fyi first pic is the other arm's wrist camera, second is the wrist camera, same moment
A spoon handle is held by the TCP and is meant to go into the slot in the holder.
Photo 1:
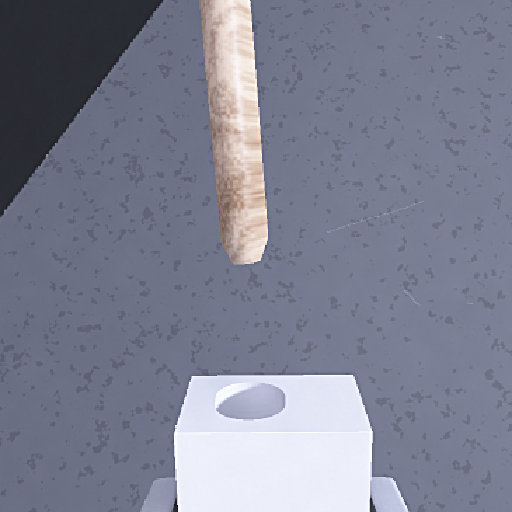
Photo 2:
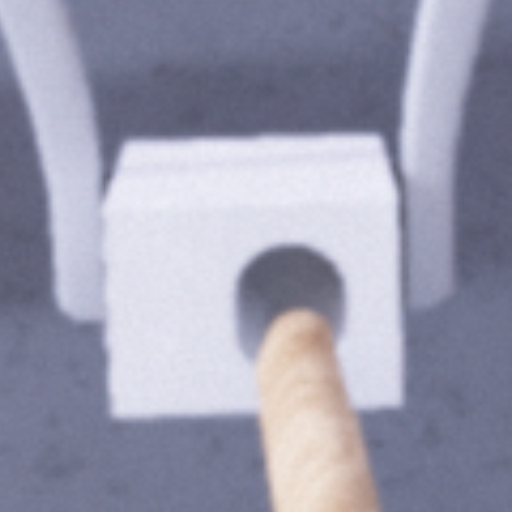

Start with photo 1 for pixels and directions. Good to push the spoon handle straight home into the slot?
No. Tilt the spoon handle's back end 3.5 degrees right and 4.6 degrees towards the camera, pivoting on its leading end. Roll it 23.9 degrees counterclockwise, as seen from its back end. Shift the spoon handle 5.6 mm away from the camera. Then push it straight in.
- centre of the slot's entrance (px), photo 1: (250, 399)
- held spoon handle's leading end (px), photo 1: (246, 261)
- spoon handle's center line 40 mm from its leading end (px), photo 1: (227, 23)
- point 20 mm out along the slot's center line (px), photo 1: (248, 304)
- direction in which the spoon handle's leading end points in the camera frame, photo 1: [0.08, 0.98, 0.19]
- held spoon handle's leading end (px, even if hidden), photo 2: (291, 342)
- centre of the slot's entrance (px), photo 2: (290, 312)
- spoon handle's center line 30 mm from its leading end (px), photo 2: (317, 466)
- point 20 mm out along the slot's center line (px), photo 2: (293, 363)
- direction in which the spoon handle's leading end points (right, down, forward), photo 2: [-0.11, -0.25, 0.96]
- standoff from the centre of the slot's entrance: 29.6 mm
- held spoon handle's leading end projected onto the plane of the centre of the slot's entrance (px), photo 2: (288, 268)
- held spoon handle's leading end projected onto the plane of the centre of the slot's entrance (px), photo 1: (250, 412)
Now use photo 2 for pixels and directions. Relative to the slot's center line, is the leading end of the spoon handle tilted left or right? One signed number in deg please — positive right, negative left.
-3.6
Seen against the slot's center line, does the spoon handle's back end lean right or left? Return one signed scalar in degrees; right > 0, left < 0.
3.6
